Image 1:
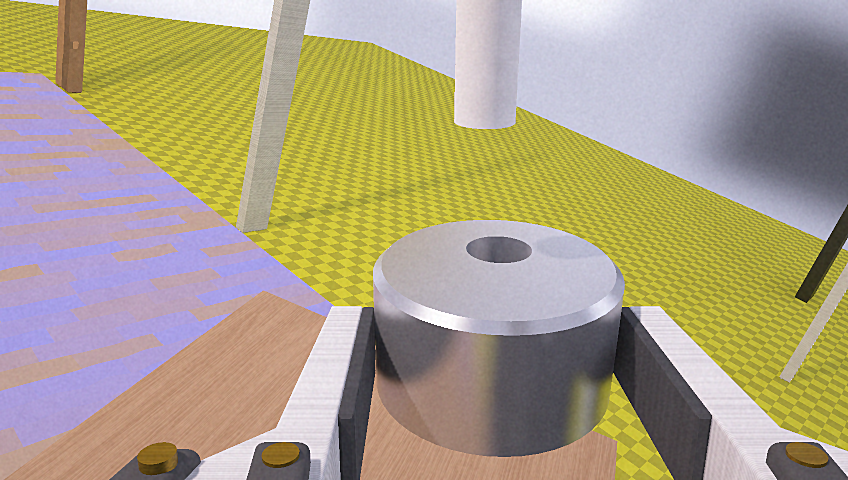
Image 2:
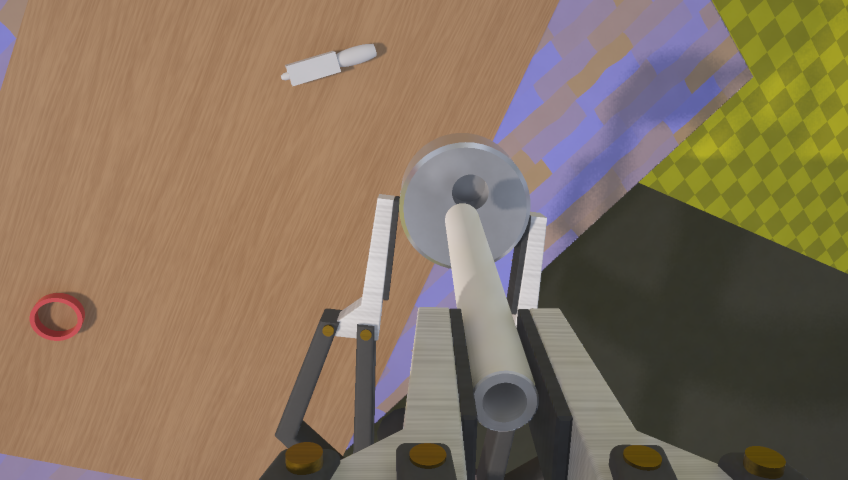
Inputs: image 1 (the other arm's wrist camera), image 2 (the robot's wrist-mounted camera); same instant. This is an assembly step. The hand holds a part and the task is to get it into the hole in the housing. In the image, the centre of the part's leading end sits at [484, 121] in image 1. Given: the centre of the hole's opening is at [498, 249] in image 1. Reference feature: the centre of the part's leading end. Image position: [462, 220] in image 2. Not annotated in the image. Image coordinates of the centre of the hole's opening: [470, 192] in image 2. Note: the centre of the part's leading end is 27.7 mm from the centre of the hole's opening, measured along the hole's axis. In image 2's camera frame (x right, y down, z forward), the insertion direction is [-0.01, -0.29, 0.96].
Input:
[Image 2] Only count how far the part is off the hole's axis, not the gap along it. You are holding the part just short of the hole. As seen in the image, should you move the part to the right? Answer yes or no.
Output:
Yes
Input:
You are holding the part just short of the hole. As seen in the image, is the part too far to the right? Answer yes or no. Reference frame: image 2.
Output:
No
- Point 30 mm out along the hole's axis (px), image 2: [477, 212]
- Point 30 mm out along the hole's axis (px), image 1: [506, 105]
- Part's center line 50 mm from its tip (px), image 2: [473, 270]
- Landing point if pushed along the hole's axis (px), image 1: [479, 256]
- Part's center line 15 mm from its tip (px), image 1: [487, 38]
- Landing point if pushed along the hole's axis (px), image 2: [457, 200]
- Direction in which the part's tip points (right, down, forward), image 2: [-0.01, -0.29, 0.96]
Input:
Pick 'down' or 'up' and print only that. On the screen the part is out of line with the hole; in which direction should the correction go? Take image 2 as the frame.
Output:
up
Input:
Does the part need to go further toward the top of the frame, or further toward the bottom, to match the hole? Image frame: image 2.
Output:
Further toward the top
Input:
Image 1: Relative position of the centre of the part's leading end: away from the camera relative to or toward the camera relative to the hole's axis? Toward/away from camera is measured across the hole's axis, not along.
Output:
Toward
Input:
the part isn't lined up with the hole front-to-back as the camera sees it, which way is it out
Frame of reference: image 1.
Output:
forward, toward the camera
